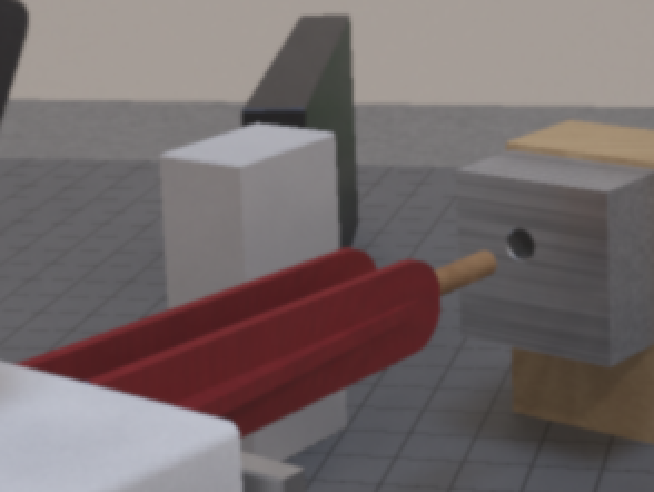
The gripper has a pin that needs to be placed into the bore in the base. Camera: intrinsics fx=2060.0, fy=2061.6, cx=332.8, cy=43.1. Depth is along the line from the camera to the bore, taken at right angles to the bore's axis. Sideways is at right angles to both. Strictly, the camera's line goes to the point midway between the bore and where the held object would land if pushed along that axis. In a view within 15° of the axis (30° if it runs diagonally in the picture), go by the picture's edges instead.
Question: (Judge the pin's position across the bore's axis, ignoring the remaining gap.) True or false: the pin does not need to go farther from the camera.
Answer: False

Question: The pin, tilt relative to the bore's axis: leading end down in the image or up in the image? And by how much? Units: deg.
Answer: 0 degrees
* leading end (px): (486, 263)
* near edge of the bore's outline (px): (532, 239)
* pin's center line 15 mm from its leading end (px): (445, 280)
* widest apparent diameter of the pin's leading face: 26 px
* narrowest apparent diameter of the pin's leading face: 20 px
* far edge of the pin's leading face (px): (476, 266)
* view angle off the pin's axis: 39 degrees
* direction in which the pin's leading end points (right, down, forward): [0.63, -0.16, 0.76]
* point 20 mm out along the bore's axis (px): (468, 266)
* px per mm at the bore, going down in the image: 4.5

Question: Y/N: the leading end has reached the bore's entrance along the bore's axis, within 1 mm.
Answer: no
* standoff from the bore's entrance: 19 mm
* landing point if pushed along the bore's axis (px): (535, 242)
